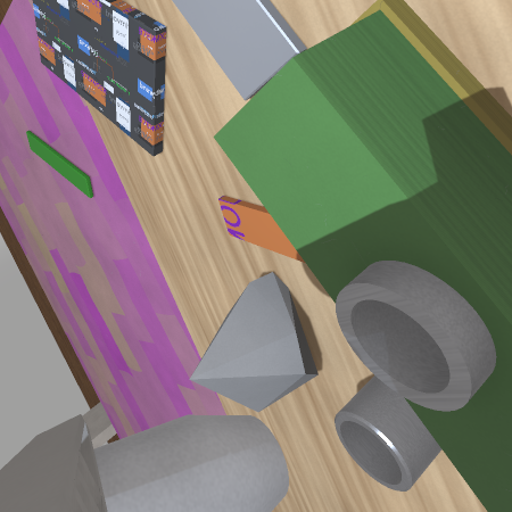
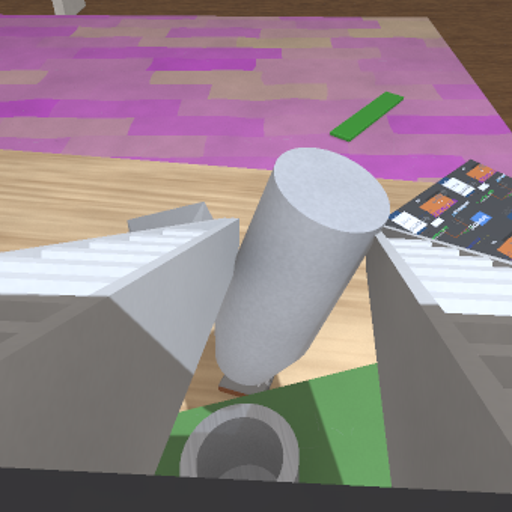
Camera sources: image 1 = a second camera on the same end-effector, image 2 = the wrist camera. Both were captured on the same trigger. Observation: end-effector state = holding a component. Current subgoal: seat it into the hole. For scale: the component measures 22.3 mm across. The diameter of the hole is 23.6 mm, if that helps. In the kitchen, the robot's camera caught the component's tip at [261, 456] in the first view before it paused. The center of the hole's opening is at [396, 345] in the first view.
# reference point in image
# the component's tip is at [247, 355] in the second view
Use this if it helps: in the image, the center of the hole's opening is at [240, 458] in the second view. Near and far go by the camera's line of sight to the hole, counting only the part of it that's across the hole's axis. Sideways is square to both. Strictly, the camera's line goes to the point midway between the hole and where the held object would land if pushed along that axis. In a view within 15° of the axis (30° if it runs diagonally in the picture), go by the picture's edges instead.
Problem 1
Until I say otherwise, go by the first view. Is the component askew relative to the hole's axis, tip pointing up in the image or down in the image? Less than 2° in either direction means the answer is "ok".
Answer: down

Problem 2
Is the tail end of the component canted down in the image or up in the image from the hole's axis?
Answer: up
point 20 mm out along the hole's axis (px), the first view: [343, 399]
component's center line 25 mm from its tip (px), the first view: [153, 503]
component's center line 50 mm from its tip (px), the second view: [328, 197]
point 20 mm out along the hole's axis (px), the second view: [236, 415]
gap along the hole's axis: 43.6 mm
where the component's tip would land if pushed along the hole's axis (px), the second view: [254, 458]
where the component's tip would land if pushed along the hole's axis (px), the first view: [389, 330]

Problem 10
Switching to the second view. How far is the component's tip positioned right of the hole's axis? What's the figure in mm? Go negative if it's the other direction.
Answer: 3.8

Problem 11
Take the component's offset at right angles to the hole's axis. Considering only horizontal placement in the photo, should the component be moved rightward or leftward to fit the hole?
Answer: It should be moved leftward.
